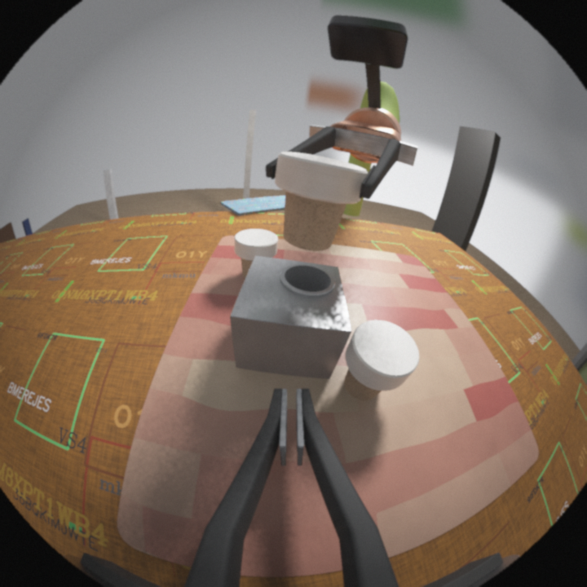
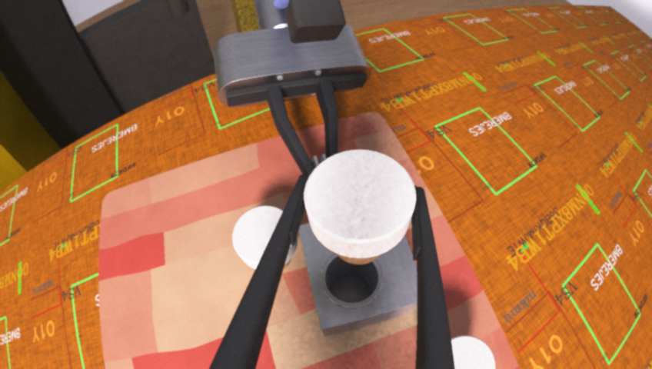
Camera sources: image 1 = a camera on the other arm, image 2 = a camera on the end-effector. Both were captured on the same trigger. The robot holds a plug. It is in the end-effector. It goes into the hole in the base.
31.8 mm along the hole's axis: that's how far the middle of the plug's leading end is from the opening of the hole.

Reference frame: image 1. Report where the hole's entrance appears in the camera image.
(308, 277)

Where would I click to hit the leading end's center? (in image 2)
(358, 239)

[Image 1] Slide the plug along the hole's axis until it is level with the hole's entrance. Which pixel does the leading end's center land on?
(299, 284)

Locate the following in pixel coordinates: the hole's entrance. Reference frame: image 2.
(351, 277)

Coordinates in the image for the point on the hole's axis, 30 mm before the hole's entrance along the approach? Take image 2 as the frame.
(354, 260)

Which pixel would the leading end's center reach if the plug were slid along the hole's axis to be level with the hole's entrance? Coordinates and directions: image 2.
(355, 259)

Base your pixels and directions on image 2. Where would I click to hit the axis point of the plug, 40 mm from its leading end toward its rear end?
(359, 196)

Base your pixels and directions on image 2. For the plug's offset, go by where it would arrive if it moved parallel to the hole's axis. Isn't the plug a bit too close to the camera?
No

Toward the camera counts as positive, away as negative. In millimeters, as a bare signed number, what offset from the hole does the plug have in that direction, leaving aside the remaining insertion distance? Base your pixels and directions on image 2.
-11.1

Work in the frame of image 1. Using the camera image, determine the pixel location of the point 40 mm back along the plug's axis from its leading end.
(322, 167)

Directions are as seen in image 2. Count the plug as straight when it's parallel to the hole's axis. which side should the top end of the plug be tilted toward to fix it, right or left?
right

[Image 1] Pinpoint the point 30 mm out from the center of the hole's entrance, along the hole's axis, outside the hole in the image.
(315, 236)

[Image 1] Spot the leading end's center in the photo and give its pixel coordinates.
(307, 238)

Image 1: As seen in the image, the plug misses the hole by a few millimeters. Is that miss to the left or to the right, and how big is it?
To the left, 4.3 mm

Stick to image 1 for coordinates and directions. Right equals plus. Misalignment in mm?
-4.3 mm
